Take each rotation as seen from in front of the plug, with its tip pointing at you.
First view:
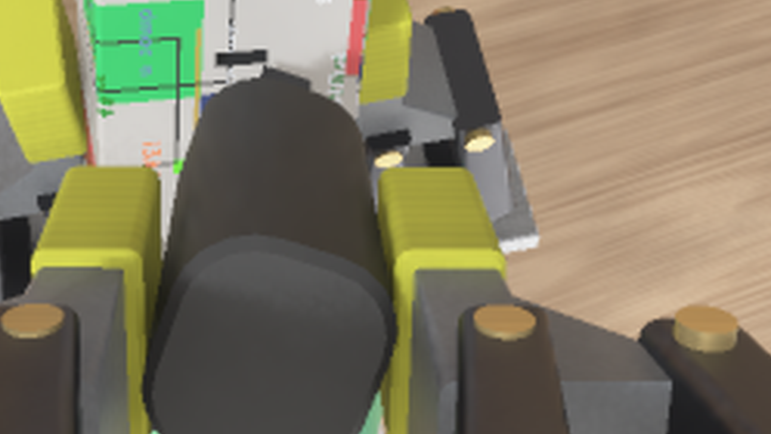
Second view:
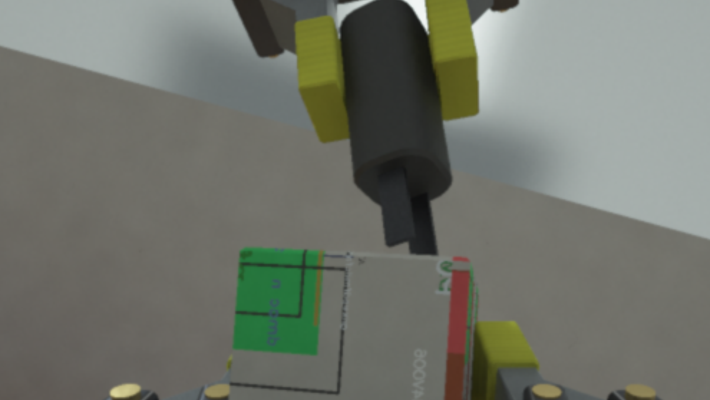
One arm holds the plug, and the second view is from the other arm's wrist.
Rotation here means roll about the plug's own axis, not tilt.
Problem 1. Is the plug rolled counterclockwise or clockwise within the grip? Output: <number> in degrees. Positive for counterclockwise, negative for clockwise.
19

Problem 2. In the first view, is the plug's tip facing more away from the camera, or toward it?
Away

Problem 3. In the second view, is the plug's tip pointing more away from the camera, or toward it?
Toward
